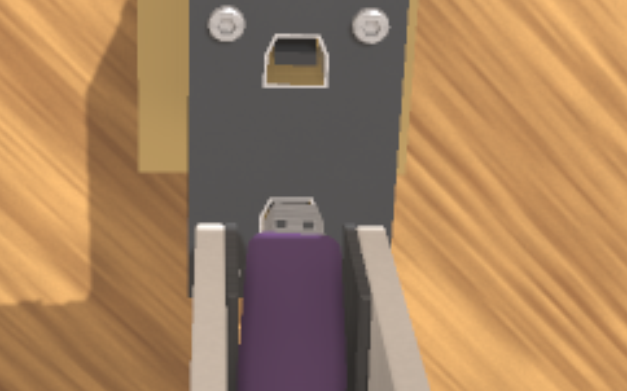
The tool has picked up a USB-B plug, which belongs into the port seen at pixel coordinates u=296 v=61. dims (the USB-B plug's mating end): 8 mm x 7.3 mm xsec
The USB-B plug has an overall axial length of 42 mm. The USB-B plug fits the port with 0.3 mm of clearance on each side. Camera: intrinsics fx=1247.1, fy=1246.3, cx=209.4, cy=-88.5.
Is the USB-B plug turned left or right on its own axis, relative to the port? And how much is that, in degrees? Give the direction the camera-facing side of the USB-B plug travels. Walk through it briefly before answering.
Across its tip, its midline runs from (264, 224) to (324, 227)
Matched to the port, that would run from (264, 224) to (324, 227)
So it's rolled about 0°
So: 0°

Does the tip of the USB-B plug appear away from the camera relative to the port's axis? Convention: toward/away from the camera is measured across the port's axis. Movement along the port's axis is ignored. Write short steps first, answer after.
Tip at (294, 226), port at (296, 61)
Gap along the axis ≈ 24.6 mm
Pushed straight in, it lands at (285, 132)
Its miss has a component of 69.6 px away from the camera
Scale that way ≈ 5.83 px/mm
Offset = 69.6 / 5.83 = 11.9 mm
So: Yes

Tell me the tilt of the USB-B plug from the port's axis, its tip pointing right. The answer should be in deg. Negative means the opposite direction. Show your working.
Tip at (294, 226)
30 mm back along its center line: (291, 368)
If it were straight, that would be at (309, 383)
The difference has a component of 16.3 px left
At about 8.93 px/mm, that's 16.3 / 8.93 = 1.8 mm
Its tail end leans asin(1.8 / 30) = 3° that way, so its tip points right
So: +3

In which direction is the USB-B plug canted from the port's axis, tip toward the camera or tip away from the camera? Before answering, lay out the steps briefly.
If it were straight, the USB-B plug would be seen about 35° from end-on
It's seen about 31° from end-on
Its tail end leans 35 - 31 = 4° toward the camera, so its tip points away from the camera
So: Away

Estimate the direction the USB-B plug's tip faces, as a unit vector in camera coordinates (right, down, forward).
[0.08, -0.29, 0.95]

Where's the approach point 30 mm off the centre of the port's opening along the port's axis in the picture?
(310, 170)

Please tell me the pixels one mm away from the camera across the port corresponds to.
6.0
